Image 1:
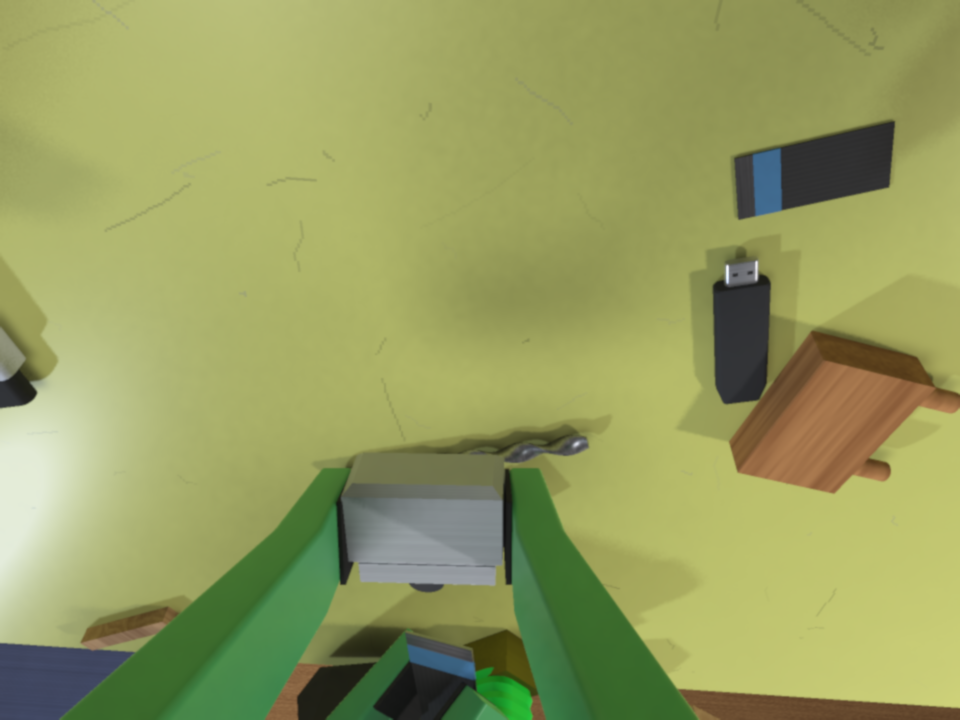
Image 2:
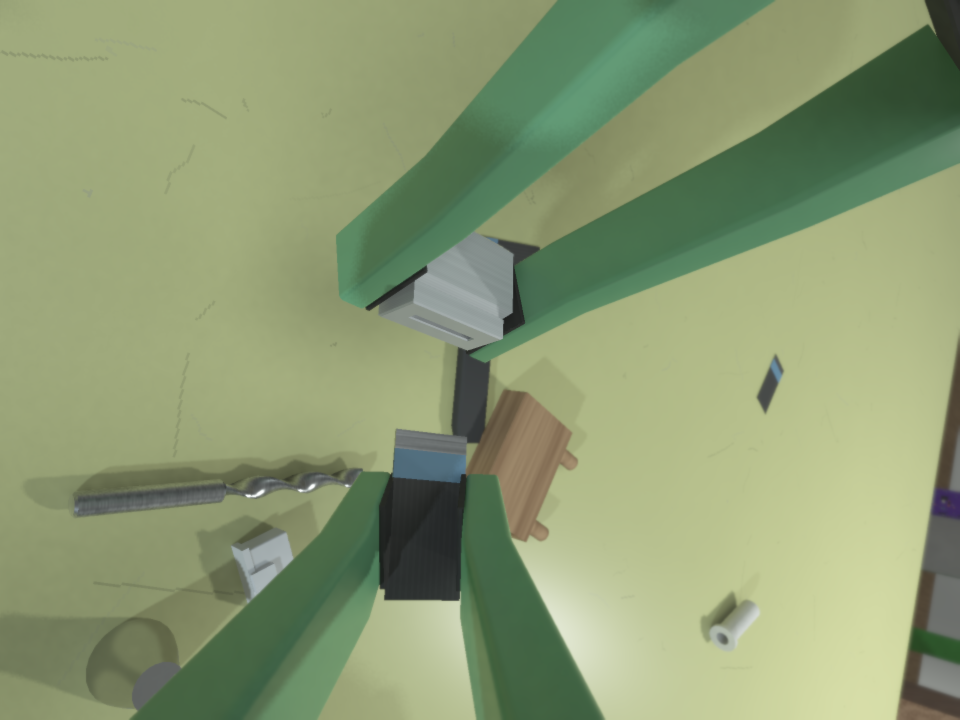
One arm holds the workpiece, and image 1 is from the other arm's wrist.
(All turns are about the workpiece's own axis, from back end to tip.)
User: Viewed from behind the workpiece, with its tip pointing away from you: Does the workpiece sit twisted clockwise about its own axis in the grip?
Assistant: yes
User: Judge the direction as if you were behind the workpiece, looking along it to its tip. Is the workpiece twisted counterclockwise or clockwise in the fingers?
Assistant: clockwise
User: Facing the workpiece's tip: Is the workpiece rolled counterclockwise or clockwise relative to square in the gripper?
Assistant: counterclockwise
